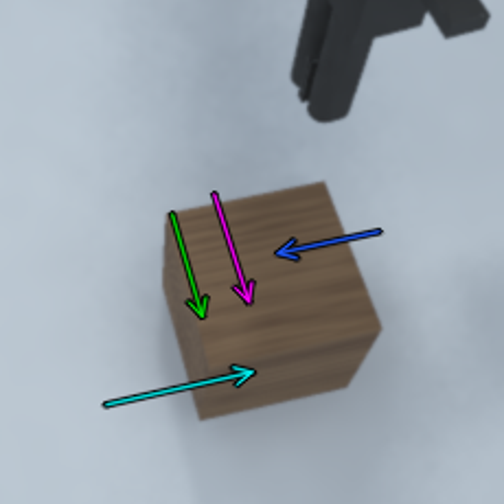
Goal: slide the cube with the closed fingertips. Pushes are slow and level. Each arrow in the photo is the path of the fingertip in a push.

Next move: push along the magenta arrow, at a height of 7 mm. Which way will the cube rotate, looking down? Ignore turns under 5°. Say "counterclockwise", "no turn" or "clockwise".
no turn
